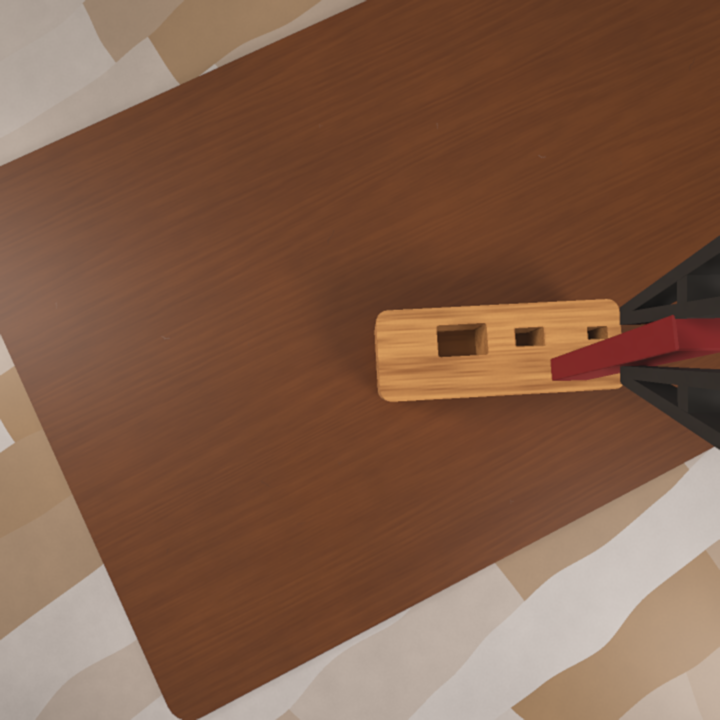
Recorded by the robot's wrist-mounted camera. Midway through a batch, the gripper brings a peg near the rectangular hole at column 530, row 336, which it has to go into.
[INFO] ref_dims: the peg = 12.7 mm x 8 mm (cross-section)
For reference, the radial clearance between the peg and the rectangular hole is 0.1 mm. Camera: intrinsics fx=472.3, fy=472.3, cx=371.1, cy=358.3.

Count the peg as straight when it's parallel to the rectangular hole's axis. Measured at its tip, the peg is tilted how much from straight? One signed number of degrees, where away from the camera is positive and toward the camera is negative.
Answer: -1.5°
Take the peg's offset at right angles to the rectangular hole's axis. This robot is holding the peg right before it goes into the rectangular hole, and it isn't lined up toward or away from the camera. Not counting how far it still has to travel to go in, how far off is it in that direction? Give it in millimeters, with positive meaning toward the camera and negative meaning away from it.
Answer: +3.9 mm
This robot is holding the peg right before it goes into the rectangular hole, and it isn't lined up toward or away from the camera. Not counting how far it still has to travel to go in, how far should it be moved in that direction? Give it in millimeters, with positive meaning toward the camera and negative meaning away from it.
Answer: -3.9 mm
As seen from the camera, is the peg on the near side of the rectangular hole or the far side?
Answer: near
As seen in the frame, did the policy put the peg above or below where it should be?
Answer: Below
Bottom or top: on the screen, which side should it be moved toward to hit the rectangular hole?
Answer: top
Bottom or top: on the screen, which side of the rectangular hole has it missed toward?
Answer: bottom
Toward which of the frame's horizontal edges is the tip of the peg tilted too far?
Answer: Toward the bottom edge
